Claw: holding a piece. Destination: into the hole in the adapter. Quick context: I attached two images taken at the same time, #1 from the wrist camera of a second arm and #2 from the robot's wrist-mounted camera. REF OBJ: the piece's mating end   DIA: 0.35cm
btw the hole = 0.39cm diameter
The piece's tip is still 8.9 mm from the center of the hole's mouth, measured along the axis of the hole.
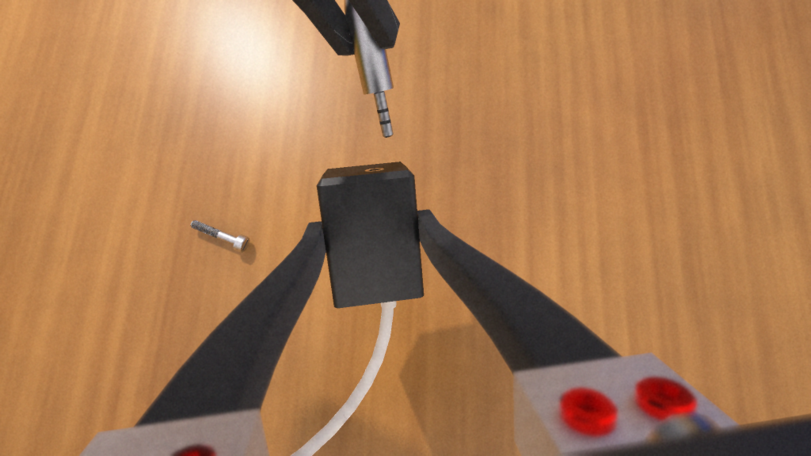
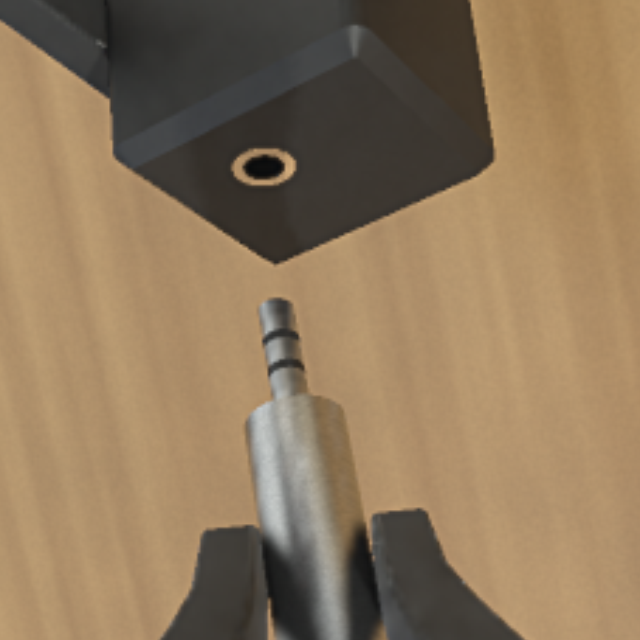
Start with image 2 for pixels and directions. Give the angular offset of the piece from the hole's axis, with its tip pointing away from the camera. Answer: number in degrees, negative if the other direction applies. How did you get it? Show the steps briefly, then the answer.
If it were straight, the piece would be seen about 60° from end-on
It's seen about 52° from end-on
Its tail end leans 60 - 52 = 8° toward the camera, so its tip points away from the camera
=> +8
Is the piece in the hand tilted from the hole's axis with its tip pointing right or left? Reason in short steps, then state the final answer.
Tip at (275, 305)
30 mm back along its center line: (320, 575)
If it were straight, that would be at (303, 596)
The difference has a component of 19.0 px right
At about 11.39 px/mm, that's 19.0 / 11.39 = 1.7 mm
Its tail end leans asin(1.7 / 30) = 3° that way, so its tip points left
=> Left
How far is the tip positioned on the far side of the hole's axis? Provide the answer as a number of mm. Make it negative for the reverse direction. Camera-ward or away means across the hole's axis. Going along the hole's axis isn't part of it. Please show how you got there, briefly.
Image 2: tip at (275, 305), hole at (264, 167)
Image 1: tip at (388, 136), hole at (374, 169)
Let g be the gap along the axis, d the offset away from image 2's camera, and s the offset to the right in image 2
s ≈ -0.2 mm
In image 2 it looks 13.0 mm out along the axis: 0.81 g + 0.58 d = 13.0
In image 1 it looks 9.9 mm out along the axis: 0.99 g + 0.11 d + 0.07 s = 9.9
Solving: g = 8.9 mm, d = 10.0 mm
=> +10.0
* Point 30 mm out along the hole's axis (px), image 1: (363, 64)
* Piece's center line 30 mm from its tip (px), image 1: (366, 34)
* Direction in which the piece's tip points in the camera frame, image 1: [0.20, 0.91, 0.35]
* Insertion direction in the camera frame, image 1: [0.09, 0.96, 0.26]
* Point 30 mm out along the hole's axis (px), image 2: (292, 460)
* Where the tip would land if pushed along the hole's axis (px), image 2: (267, 227)
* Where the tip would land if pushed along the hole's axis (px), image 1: (391, 164)
